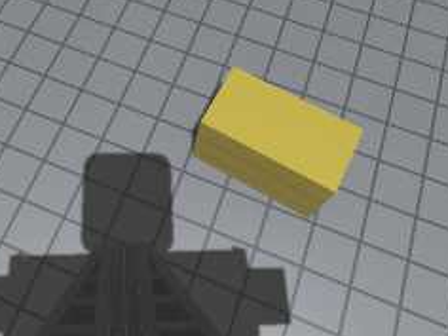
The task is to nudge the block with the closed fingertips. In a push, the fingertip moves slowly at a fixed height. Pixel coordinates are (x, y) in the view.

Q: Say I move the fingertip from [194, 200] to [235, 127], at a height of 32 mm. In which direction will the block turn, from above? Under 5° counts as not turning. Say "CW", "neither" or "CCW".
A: CW
